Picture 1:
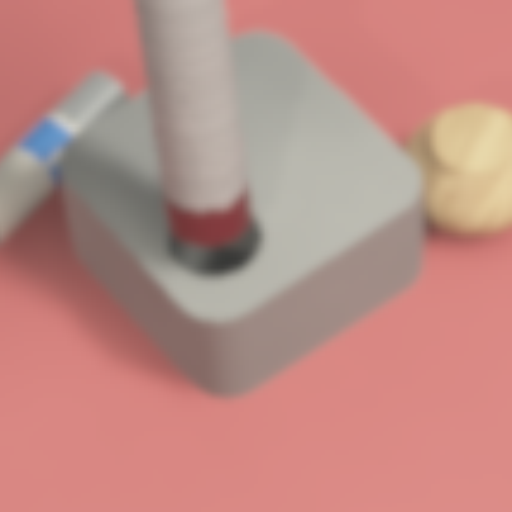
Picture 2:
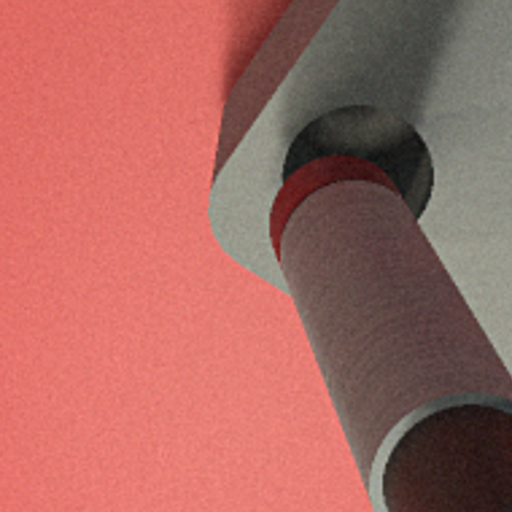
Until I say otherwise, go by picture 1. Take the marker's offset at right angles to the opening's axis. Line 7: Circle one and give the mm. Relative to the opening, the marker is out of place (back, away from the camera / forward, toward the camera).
Forward, toward the camera, 3 mm
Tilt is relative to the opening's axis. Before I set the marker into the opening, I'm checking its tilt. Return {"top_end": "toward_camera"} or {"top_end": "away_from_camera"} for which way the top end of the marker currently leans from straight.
{"top_end": "away_from_camera"}
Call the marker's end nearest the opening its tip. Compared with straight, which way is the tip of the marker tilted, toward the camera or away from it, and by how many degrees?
Toward the camera, 11°
